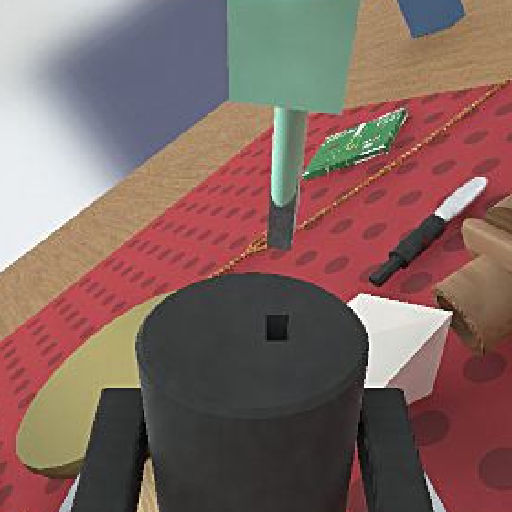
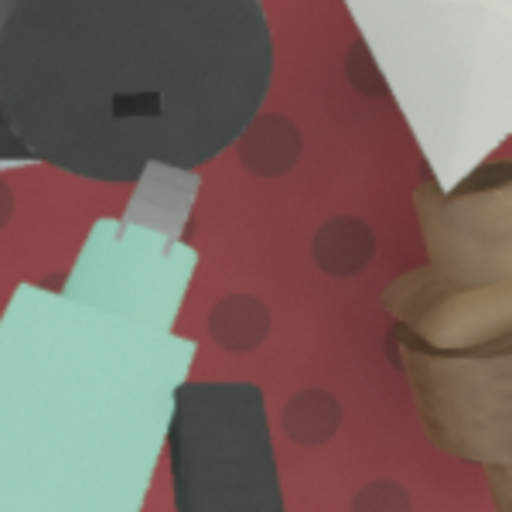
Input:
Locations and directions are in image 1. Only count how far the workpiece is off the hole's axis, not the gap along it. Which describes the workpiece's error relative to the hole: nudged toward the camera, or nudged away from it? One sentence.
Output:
It's nudged away from the camera.
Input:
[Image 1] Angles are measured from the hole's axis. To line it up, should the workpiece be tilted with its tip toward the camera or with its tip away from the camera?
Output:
Tilt it 20° with its tip toward the camera.
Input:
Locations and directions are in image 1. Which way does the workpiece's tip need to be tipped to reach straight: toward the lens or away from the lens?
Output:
Toward the lens, by 20°.
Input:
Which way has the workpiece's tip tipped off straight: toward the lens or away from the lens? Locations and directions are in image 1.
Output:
Away from the lens, by 20°.
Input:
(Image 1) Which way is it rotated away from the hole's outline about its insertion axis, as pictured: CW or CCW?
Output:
CW
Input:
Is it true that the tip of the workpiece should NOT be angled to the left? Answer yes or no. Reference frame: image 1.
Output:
yes
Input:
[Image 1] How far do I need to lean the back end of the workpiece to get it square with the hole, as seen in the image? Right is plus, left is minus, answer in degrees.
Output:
-2°
